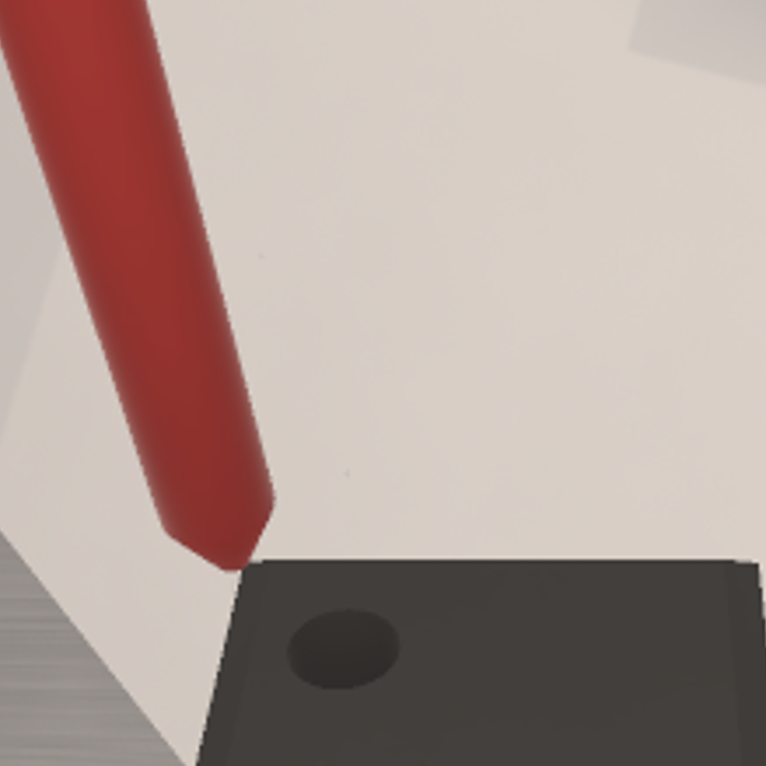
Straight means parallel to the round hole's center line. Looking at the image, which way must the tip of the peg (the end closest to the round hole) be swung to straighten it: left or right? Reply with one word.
left

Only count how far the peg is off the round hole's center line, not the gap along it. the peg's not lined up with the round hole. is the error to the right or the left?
to the left
